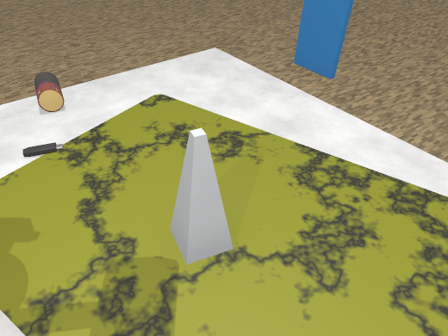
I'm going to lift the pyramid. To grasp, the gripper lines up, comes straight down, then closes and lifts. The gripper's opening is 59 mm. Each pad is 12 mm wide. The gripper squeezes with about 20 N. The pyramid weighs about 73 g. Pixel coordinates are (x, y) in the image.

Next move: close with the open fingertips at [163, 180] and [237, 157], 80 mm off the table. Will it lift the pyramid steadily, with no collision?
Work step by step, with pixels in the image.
Way in: clear.
The fingers overlap it by 28 mm from their tips.
Width at the pads: 17 mm
Once gripped, the pads press on it about 10° from head-on.
Weight: about 73 g
Center of mass: [200, 212], 4 mm horizontally from the middle of where it's gripped
The pads can hold that.
Answer: Yes.
